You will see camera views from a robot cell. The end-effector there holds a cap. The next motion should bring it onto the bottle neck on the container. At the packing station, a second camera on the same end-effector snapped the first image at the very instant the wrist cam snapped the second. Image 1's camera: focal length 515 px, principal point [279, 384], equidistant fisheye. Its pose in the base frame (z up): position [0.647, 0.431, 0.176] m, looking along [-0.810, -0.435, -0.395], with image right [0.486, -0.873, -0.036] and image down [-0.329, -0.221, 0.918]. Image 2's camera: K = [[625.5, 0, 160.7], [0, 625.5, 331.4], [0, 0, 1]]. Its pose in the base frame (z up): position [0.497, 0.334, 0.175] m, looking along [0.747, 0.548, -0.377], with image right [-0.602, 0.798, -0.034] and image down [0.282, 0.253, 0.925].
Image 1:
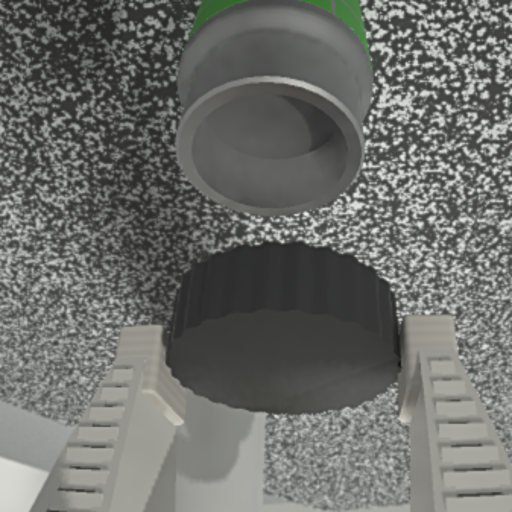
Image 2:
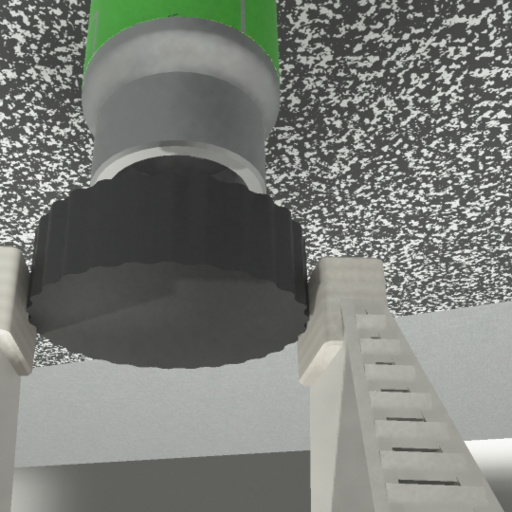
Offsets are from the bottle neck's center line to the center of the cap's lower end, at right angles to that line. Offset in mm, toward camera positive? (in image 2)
20 mm
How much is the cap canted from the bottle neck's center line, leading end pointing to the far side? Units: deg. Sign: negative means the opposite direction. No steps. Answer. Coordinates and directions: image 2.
-0.9
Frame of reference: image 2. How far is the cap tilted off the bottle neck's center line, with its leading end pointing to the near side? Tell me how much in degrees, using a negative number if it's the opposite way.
0.9
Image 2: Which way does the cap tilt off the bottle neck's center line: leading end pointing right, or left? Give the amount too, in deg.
0.0 degrees
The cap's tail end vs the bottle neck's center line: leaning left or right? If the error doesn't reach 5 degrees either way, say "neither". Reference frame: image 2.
neither
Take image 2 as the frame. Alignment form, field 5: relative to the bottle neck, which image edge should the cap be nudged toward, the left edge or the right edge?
Right edge
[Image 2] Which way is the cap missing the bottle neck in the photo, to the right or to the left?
It's missing it to the left.
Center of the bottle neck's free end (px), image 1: [269, 156]
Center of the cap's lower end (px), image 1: [285, 312]
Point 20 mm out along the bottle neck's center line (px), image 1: [263, 233]
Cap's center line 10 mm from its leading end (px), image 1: [283, 356]
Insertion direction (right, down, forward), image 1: [0.04, -0.92, 0.39]
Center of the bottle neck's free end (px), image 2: [177, 201]
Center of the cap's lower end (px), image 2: [169, 251]
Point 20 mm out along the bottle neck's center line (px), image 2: [175, 286]
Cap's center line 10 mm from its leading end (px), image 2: [167, 306]
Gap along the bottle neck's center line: 24 mm
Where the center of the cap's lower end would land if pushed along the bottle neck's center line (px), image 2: [173, 137]
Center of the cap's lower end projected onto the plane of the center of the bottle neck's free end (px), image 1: [288, 222]
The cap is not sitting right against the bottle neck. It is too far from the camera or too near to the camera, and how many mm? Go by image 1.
Too far from the camera, by 20 mm.
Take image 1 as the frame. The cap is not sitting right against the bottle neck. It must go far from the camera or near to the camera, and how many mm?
Near to the camera, by 20 mm.
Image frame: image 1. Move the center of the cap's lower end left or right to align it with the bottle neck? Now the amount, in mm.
Left, 5 mm
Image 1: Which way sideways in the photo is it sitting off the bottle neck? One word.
right
